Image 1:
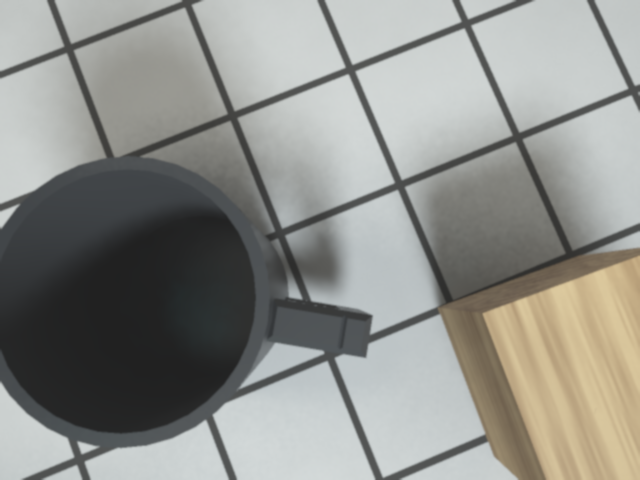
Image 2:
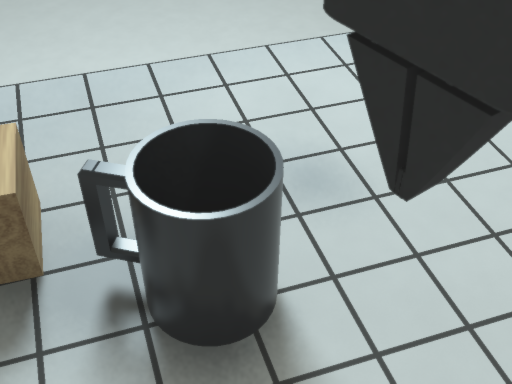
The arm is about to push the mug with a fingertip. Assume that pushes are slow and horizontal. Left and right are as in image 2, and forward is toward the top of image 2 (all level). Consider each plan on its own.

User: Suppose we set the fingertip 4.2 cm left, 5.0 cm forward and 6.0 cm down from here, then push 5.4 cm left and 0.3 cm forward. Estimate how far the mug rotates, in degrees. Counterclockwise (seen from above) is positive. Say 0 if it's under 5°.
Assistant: 33

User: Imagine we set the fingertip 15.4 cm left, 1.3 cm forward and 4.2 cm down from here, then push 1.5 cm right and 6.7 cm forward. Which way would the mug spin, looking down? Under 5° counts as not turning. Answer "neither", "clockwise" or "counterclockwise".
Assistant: clockwise

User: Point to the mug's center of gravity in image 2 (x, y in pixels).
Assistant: [197, 240]
